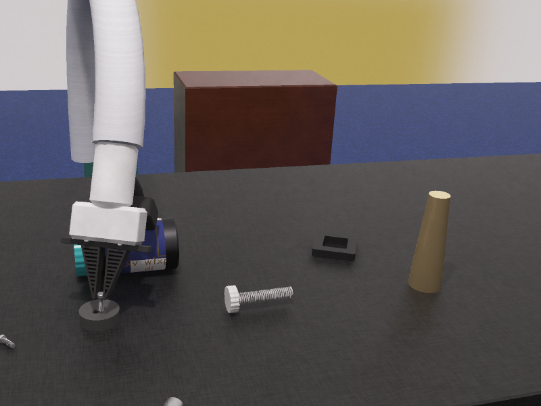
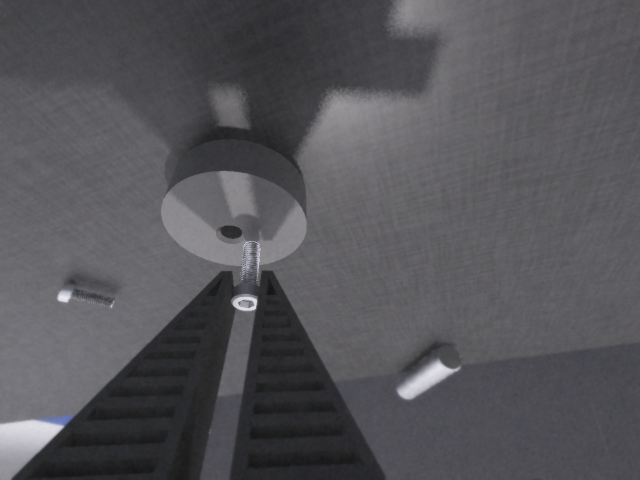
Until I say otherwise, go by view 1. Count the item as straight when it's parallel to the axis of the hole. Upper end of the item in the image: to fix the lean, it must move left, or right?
left

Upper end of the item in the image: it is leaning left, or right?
right

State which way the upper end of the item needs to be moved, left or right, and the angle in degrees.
Left, 2 degrees

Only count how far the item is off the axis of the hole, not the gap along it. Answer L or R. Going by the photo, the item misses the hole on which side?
R

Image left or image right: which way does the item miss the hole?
Image right

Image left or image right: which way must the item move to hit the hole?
Image left

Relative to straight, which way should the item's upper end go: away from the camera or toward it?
Its upper end should go toward the camera.

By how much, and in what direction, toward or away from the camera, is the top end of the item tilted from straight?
3° away from the camera

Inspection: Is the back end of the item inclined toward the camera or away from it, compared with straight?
The back end is inclined 3° away from the camera.

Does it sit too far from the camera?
No.

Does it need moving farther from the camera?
Yes.

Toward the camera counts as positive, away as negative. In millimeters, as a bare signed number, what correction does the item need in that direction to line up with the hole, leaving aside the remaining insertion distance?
-4
